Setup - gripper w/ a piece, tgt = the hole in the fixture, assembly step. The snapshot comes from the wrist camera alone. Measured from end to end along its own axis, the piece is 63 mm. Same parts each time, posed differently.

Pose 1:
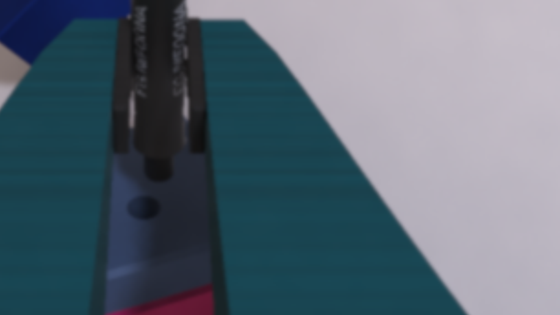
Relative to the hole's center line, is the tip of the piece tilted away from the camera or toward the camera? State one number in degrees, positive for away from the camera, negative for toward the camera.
0
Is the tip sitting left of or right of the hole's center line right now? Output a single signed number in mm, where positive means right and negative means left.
+3
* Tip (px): (159, 172)
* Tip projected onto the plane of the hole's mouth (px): (159, 199)
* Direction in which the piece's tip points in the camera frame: [0.00, 0.87, 0.49]

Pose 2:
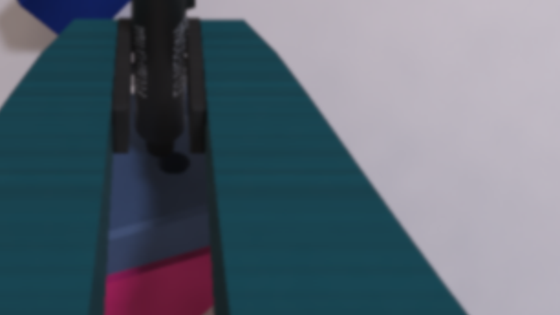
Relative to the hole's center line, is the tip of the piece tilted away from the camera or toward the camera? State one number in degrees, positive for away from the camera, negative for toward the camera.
+15
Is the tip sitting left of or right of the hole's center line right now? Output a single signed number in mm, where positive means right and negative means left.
-2
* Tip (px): (160, 146)
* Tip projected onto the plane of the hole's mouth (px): (160, 149)
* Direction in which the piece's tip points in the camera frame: [0.01, 0.71, 0.71]

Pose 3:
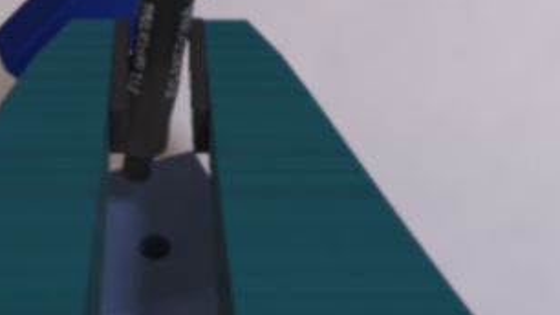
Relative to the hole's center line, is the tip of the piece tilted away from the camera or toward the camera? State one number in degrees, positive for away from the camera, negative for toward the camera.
-1
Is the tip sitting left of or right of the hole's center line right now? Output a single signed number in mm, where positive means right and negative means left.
-3
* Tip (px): (136, 172)
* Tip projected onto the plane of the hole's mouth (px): (137, 229)
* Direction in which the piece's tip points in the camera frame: [-0.15, 0.87, 0.47]

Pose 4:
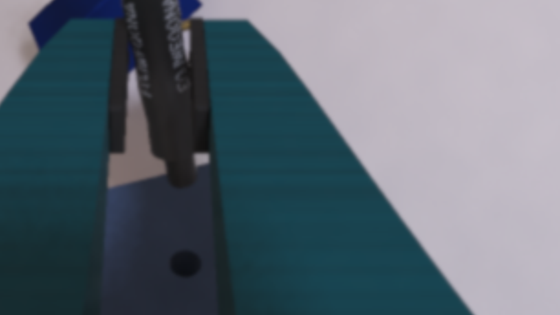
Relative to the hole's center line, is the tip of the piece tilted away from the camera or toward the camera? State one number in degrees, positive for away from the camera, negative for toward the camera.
-12
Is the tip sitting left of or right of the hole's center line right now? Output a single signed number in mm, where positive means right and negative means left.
-1
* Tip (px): (182, 179)
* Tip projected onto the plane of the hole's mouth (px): (181, 259)
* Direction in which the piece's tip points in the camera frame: [0.16, 0.90, 0.39]

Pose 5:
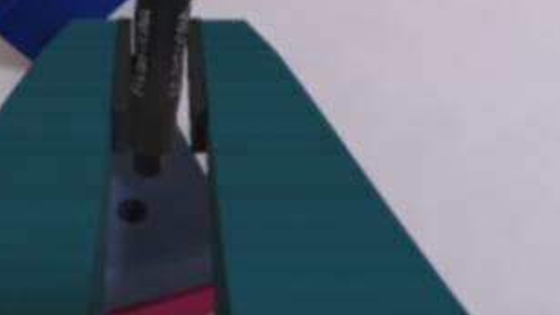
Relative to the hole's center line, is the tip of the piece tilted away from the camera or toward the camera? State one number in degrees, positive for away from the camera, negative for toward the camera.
0
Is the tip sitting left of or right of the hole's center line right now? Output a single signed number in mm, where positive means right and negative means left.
+2
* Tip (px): (147, 166)
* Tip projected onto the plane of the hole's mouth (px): (144, 207)
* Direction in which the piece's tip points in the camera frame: [-0.08, 0.84, 0.54]
